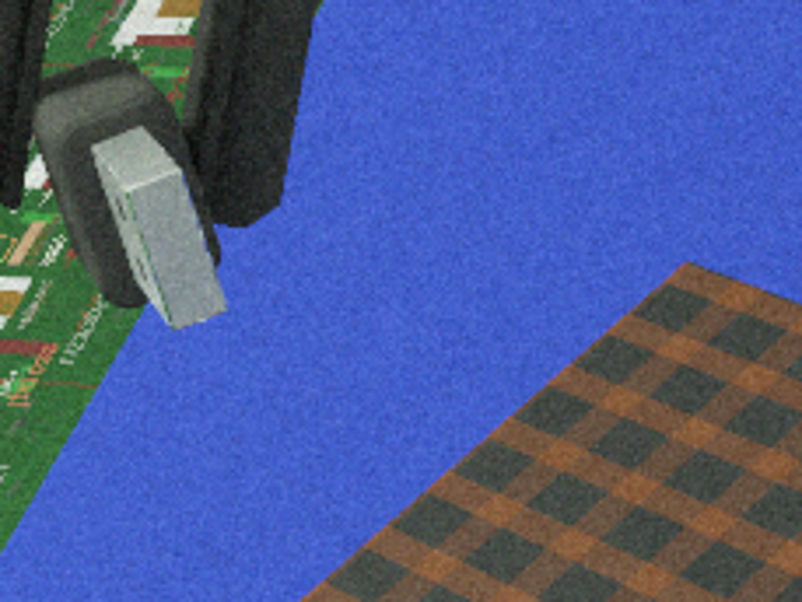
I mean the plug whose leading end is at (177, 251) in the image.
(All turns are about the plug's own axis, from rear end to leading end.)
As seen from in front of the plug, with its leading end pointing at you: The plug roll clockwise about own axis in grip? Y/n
No
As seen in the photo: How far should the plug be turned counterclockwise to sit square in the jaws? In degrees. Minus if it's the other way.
-28
